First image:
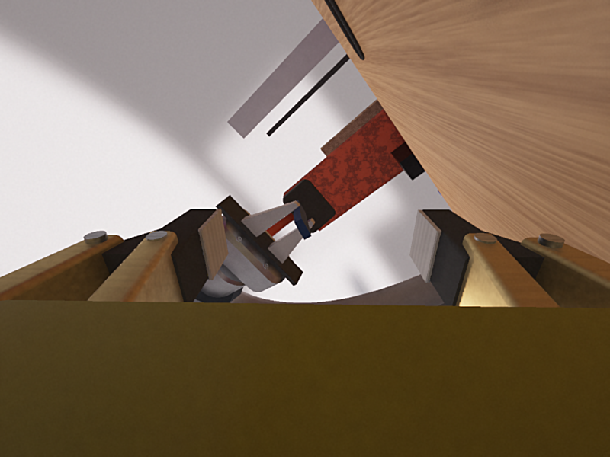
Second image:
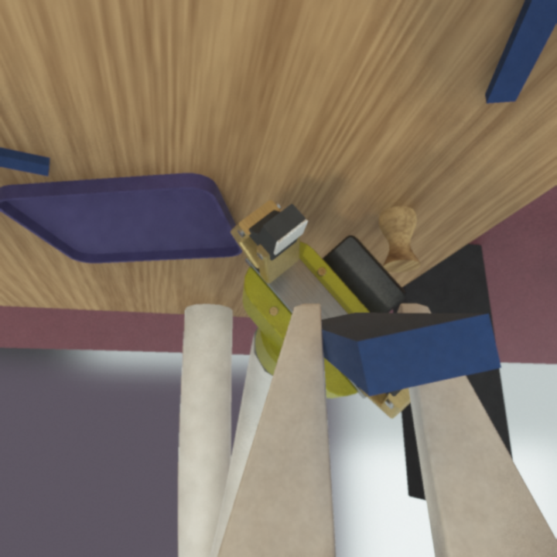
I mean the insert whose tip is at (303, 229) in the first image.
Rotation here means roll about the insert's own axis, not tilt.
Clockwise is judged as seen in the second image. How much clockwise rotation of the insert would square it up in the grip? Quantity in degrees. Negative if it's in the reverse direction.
12
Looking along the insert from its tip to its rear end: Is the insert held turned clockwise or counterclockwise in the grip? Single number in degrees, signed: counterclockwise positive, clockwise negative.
-12
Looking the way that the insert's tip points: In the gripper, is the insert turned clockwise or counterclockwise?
counterclockwise
